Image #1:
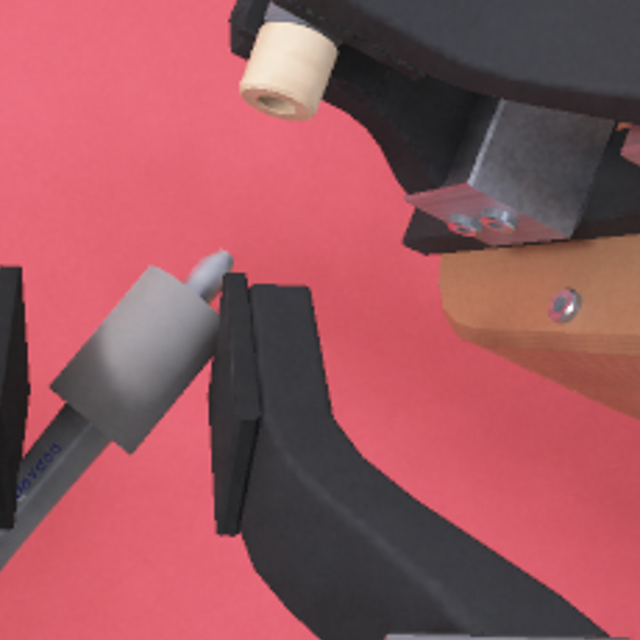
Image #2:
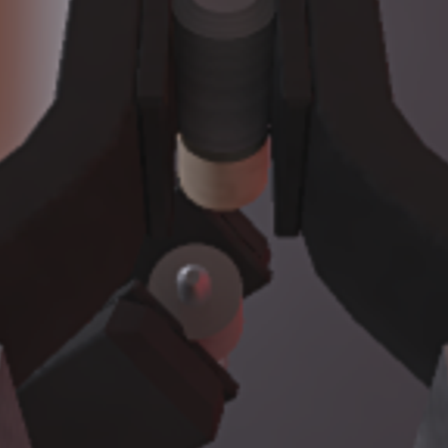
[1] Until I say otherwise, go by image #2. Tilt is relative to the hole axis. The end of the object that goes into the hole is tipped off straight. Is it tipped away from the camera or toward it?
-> toward

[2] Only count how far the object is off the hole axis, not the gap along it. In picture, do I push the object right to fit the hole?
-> Yes

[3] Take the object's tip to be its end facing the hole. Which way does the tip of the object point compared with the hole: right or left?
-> Left

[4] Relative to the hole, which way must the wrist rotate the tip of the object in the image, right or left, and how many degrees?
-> Right, 2 degrees

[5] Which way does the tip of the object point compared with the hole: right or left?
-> Left
